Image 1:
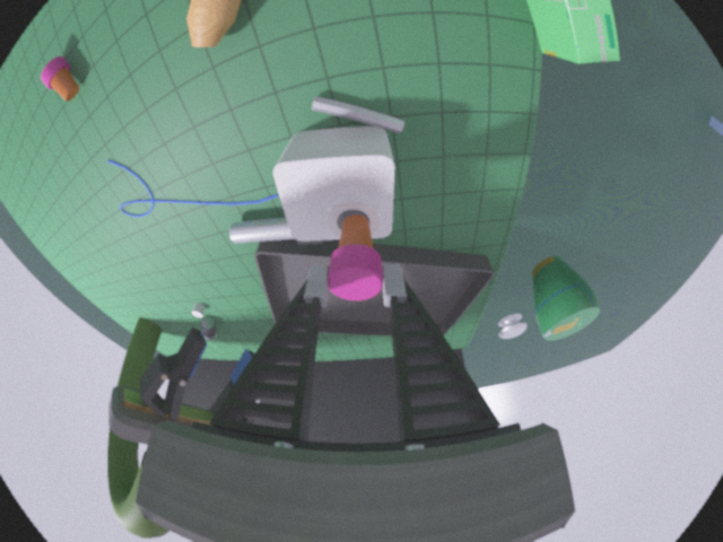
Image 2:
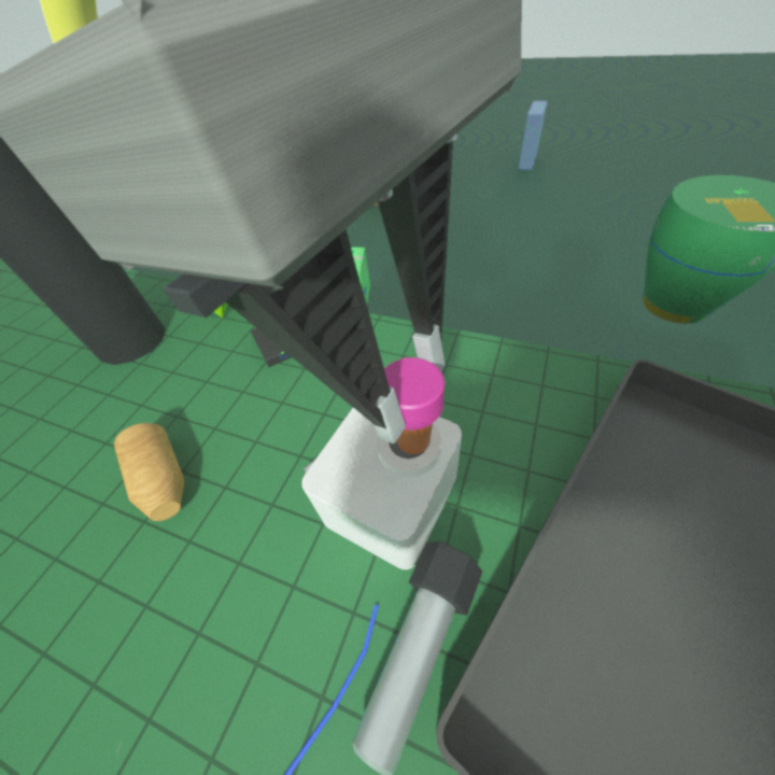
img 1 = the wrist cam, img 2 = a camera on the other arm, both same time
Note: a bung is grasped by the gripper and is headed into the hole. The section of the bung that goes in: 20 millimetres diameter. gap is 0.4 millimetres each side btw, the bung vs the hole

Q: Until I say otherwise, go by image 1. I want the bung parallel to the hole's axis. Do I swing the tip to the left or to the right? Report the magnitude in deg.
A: 0°
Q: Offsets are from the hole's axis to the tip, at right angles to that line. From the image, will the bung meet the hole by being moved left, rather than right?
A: Yes
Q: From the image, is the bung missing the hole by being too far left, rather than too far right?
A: No
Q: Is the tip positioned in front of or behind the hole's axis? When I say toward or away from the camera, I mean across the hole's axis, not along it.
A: Behind
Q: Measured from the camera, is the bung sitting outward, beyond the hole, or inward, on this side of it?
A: Outward
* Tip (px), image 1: [356, 225]
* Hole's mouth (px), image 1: [353, 222]
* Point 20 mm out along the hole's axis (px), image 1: [352, 245]
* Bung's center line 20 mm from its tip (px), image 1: [355, 248]
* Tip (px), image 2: [413, 439]
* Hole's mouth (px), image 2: [408, 440]
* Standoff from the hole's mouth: 0 mm
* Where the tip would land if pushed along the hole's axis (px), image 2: [413, 439]
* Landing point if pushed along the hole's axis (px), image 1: [356, 225]
